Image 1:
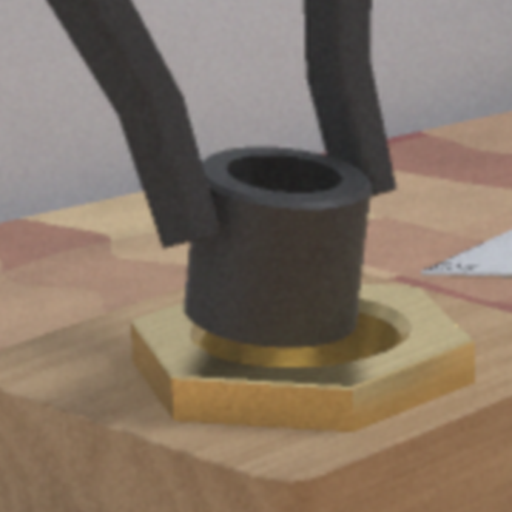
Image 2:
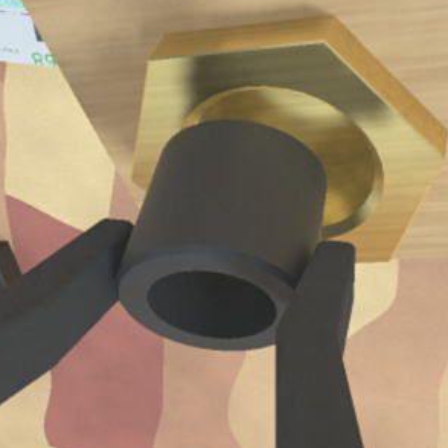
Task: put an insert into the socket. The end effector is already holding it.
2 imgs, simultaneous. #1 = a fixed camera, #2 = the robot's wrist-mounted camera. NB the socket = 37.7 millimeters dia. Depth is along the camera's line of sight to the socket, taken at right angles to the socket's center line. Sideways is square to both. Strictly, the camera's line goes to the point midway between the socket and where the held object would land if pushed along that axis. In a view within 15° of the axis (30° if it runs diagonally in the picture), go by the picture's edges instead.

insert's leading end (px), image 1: (270, 314)
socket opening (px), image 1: (300, 329)
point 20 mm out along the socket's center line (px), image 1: (298, 228)
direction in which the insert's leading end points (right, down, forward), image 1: [-0.13, 0.92, 0.36]
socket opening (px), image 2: (280, 170)
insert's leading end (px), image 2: (244, 178)
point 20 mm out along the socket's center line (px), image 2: (253, 247)
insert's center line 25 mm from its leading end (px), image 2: (216, 291)
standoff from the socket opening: 4.0 mm
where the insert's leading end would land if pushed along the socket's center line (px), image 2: (249, 164)
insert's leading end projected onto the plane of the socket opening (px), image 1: (270, 334)
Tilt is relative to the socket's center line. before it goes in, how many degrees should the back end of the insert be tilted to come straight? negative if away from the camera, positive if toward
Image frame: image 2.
+4°
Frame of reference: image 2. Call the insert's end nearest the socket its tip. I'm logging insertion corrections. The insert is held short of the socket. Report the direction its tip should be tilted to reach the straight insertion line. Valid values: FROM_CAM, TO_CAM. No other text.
FROM_CAM
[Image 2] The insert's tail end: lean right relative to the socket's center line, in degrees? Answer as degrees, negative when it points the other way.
6
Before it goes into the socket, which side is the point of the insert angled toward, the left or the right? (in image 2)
It's angled toward the left.
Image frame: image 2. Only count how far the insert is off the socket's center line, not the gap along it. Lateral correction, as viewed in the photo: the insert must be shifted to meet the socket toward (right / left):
Right
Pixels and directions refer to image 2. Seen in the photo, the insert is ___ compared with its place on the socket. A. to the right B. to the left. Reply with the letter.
B
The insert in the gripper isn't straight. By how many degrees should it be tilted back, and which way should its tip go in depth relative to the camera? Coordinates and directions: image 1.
2°, tip toward the camera
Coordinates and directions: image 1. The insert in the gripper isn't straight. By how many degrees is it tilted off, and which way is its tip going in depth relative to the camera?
2°, tip away from the camera
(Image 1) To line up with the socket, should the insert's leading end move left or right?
right
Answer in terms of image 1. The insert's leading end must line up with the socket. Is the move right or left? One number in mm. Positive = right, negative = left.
5.7
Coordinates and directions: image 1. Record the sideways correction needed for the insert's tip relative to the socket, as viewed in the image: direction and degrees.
Right, 7°
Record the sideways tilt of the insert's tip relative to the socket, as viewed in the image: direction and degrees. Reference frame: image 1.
Left, 7°
